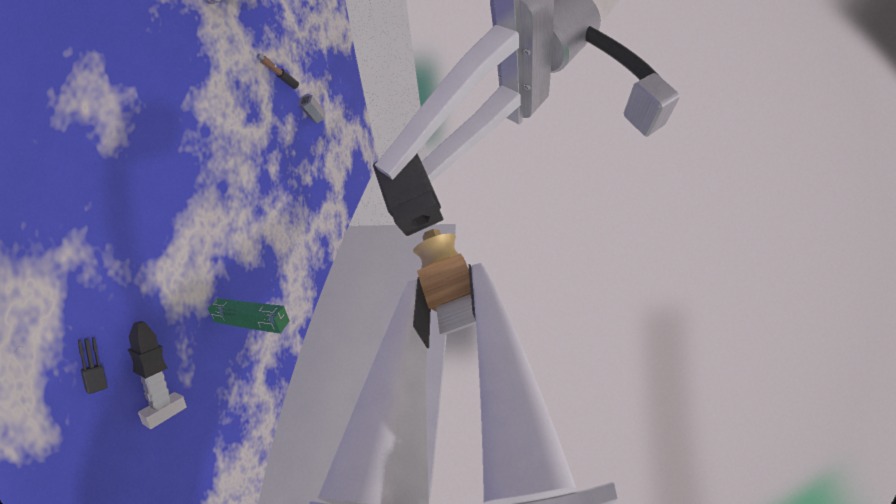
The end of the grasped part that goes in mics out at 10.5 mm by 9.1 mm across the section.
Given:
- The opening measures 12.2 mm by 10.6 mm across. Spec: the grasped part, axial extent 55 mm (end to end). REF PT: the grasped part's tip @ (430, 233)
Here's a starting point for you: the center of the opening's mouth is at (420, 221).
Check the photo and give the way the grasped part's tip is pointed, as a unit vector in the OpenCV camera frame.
[-0.31, -0.87, 0.37]
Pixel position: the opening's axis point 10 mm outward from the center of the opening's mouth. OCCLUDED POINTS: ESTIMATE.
(426, 236)
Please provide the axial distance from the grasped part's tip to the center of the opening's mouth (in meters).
0.0068 m
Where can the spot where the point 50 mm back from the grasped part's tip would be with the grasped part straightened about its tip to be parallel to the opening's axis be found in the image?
(464, 317)
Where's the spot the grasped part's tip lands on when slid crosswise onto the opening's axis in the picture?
(424, 231)
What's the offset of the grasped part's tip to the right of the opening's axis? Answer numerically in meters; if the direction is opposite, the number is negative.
+0.0029
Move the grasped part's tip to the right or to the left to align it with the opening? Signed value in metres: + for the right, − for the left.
-0.0029
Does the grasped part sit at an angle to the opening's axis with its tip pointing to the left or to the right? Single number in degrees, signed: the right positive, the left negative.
+3
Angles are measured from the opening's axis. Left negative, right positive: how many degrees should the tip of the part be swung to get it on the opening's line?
-3°
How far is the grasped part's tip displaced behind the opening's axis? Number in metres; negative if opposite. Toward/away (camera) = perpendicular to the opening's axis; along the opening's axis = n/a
+0.0054
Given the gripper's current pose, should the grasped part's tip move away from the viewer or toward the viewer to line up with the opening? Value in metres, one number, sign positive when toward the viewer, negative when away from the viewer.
+0.0054
